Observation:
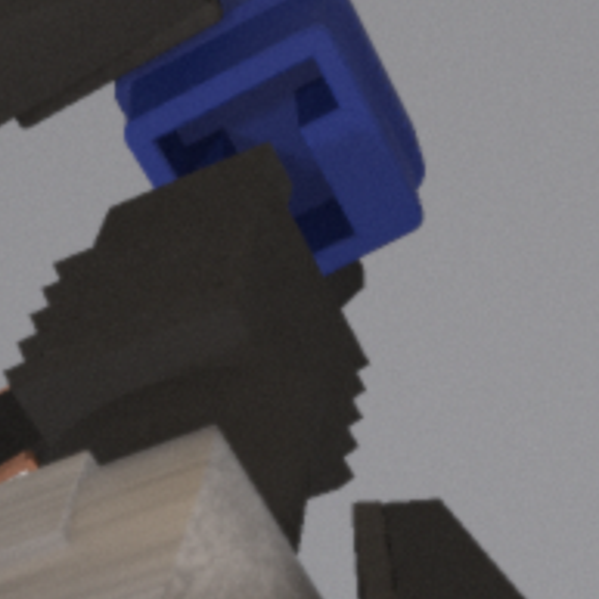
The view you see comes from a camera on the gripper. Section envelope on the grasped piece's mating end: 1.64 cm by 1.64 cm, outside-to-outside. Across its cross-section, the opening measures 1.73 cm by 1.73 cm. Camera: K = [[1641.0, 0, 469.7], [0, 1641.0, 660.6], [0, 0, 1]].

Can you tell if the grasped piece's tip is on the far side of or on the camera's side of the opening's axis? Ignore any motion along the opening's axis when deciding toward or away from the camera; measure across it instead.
far side

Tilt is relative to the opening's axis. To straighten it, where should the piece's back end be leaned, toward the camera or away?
It should be leaned toward the camera.

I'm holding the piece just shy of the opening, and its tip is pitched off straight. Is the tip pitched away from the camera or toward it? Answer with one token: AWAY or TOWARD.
TOWARD

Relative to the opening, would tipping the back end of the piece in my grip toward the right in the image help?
Yes

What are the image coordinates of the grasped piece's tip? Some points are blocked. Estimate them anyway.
(233, 248)

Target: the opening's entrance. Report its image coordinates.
(278, 178)

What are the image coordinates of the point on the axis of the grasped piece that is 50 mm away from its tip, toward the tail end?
(138, 582)

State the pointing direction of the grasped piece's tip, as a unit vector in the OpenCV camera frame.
[0.02, -0.65, 0.76]

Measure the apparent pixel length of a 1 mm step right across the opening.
10.2

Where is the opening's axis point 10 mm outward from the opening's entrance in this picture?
(281, 217)
